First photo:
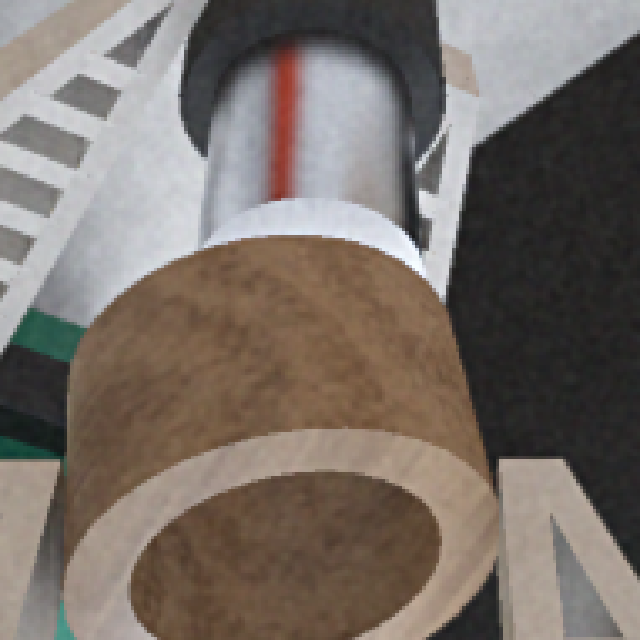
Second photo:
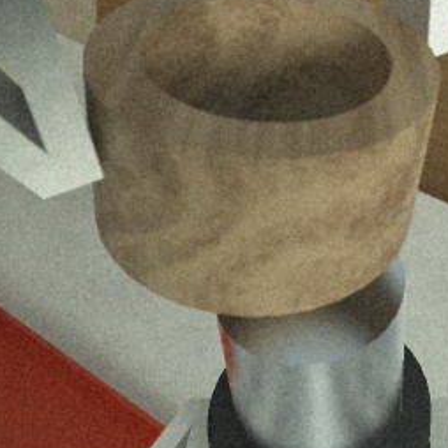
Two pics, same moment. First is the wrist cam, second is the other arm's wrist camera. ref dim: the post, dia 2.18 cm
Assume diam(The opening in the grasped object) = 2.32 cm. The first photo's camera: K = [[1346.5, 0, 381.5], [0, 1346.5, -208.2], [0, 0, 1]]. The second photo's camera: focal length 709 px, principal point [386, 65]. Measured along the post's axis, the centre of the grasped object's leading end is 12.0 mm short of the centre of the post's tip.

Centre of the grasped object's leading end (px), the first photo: [264, 368]
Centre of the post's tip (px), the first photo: [309, 282]
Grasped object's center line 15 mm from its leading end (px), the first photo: [284, 538]
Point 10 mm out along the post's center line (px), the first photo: [307, 373]
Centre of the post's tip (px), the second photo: [310, 279]
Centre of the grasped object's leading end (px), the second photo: [260, 193]
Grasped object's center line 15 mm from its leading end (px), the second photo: [268, 73]
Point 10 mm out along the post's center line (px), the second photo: [305, 216]
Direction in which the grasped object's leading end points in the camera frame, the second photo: [-0.14, 0.86, 0.50]
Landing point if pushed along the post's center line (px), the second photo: [269, 270]
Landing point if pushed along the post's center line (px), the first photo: [270, 257]

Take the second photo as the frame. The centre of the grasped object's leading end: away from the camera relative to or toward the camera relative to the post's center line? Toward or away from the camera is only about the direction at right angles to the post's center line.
Away

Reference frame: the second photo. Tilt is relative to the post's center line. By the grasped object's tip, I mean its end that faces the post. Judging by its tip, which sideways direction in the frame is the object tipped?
Left

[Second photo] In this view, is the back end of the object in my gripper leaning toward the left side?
No

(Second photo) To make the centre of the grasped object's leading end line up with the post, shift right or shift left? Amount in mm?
Right, 4.5 mm

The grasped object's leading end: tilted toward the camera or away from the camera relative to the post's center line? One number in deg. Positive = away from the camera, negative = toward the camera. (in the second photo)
-1

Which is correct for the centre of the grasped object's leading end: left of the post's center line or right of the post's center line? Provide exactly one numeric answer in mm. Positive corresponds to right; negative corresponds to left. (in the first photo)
-3.7

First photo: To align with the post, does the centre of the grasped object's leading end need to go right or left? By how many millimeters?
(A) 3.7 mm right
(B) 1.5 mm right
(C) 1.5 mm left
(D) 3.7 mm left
A

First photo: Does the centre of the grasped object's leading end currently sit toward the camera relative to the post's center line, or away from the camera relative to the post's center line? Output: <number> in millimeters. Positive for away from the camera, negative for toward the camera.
-3.2

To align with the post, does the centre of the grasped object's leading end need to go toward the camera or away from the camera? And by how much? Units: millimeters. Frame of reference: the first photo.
Away, 3.2 mm
